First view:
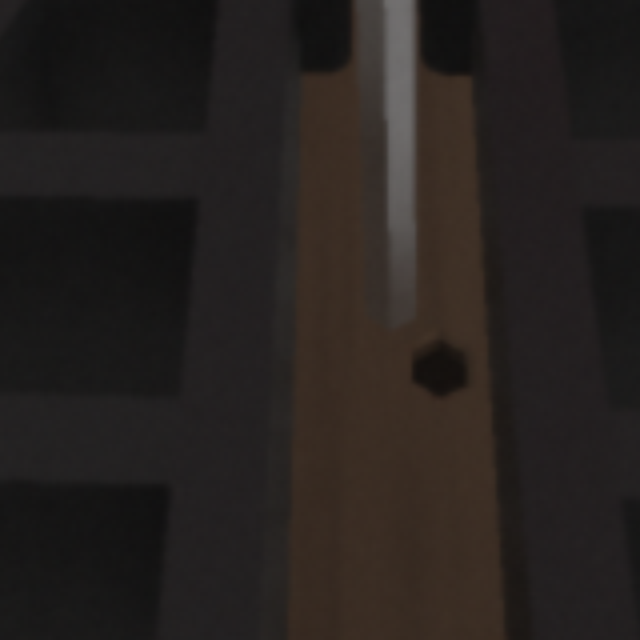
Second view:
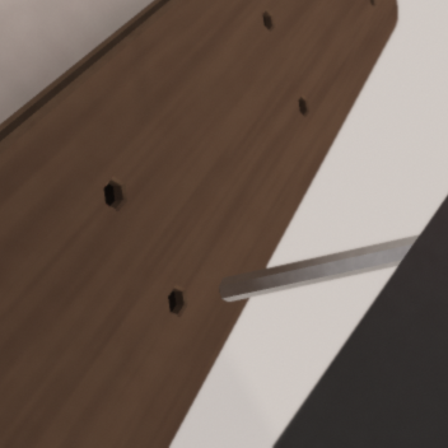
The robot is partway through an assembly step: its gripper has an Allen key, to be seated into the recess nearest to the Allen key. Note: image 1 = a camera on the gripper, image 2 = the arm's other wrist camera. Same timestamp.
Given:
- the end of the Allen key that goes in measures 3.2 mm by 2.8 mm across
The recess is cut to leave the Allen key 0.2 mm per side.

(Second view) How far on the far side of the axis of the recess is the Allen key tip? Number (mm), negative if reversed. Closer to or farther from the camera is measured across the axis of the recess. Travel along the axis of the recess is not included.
-4
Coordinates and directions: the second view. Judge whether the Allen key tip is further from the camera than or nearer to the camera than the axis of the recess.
Nearer
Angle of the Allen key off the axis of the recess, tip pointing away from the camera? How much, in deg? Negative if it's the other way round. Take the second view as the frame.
-3
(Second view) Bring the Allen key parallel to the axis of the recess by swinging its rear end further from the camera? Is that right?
No
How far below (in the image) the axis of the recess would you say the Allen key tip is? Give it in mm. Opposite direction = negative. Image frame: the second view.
-1
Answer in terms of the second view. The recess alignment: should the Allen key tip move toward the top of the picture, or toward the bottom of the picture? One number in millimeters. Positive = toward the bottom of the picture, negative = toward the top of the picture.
+1
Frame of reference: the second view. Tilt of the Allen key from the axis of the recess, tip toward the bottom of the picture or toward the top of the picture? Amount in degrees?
7° down
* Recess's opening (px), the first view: [440, 364]
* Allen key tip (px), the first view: [390, 306]
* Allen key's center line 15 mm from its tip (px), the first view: [386, 115]
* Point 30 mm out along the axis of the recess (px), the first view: [477, 50]
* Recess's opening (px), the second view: [178, 300]
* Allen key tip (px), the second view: [224, 290]
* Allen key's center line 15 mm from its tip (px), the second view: [330, 267]
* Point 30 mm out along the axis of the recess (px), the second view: [379, 287]
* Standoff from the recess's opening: 10 mm
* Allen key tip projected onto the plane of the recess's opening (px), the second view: [158, 294]
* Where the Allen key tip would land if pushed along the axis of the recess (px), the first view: [382, 400]
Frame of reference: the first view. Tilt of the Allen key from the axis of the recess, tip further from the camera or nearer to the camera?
Nearer
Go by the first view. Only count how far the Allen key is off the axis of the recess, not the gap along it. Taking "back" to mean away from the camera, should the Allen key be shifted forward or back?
back
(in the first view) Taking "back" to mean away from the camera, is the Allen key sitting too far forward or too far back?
too far forward
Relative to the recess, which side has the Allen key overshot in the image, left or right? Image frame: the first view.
Left
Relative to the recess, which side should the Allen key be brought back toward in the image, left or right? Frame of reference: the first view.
Right
